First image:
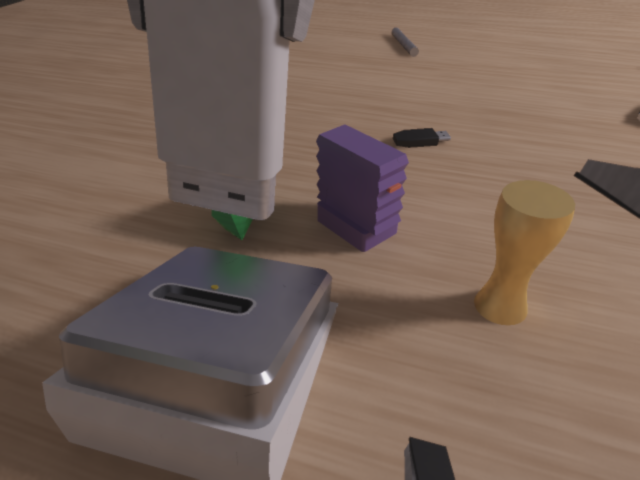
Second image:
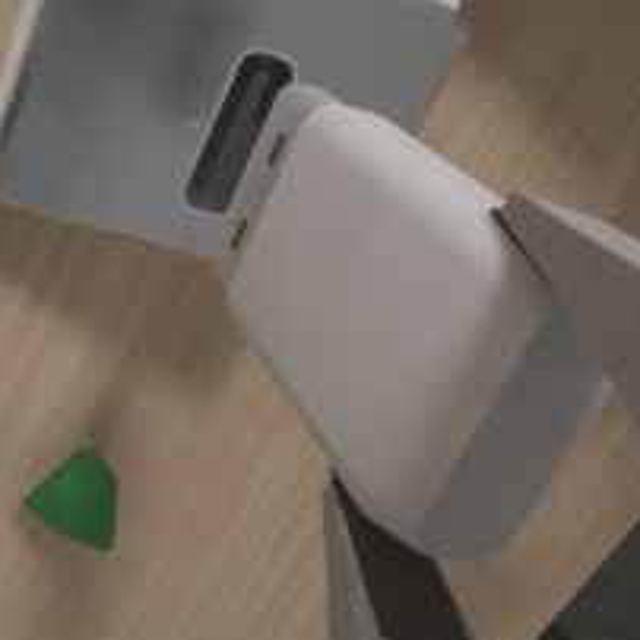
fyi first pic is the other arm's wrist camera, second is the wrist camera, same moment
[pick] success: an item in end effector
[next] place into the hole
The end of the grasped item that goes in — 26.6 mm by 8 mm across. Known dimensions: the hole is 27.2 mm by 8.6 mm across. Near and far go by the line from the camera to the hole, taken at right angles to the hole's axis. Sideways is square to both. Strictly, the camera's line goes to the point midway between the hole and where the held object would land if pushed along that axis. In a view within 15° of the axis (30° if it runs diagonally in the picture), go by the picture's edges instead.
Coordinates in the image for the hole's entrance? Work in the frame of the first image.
(202, 298)
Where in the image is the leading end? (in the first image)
(221, 204)
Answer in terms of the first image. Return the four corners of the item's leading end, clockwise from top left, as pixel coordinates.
(164, 199), (181, 187), (276, 208), (265, 222)
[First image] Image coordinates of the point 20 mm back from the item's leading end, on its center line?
(219, 125)
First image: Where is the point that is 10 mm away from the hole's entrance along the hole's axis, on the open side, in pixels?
(202, 263)
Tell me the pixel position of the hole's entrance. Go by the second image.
(236, 136)
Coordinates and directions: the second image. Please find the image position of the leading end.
(267, 182)
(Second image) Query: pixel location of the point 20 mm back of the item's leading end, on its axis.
(343, 259)
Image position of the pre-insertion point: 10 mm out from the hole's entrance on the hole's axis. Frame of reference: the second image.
(250, 163)
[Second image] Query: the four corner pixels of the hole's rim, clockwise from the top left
(247, 47), (298, 65), (227, 218), (178, 203)
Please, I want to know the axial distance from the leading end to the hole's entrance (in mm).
26
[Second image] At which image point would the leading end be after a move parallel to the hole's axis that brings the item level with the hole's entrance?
(230, 108)
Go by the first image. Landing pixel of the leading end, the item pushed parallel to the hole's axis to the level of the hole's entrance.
(220, 296)
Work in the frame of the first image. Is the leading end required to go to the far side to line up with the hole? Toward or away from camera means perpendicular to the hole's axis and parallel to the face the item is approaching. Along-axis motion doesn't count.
no
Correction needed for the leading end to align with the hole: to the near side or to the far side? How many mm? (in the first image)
1 mm to the near side
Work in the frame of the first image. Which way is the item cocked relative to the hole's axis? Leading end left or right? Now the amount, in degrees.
1° right
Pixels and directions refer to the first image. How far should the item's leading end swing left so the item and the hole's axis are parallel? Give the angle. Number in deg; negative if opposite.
1
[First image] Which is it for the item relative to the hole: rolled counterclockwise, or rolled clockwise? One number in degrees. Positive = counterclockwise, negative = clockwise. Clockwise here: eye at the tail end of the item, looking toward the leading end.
0
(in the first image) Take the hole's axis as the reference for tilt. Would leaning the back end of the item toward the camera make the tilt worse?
Yes
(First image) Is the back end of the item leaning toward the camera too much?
Yes
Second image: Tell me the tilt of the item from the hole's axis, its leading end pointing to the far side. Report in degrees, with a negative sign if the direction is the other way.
-5
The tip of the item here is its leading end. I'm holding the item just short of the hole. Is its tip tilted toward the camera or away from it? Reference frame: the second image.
Toward the camera.
